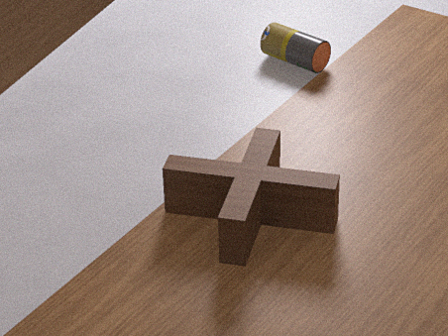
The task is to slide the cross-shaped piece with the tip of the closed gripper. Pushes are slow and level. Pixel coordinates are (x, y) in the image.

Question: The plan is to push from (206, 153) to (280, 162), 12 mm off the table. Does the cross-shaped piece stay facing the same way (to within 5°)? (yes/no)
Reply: no
